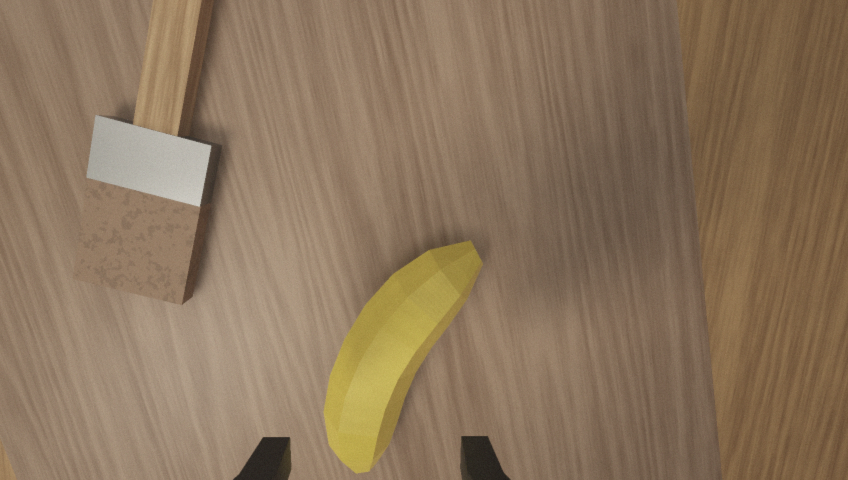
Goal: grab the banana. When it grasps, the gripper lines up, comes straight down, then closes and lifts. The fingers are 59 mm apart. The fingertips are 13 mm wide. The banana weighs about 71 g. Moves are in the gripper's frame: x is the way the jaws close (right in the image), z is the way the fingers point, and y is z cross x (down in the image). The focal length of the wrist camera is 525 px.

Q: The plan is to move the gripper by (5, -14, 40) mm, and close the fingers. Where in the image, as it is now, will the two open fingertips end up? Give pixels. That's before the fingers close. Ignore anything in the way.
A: (322, 366) and (464, 365)

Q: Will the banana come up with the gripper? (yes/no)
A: no

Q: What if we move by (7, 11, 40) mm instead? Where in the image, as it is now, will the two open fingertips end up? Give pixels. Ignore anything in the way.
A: (328, 419) and (466, 419)

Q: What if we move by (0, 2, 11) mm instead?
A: (297, 440) and (457, 439)

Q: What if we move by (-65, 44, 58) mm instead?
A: (181, 465) and (309, 464)
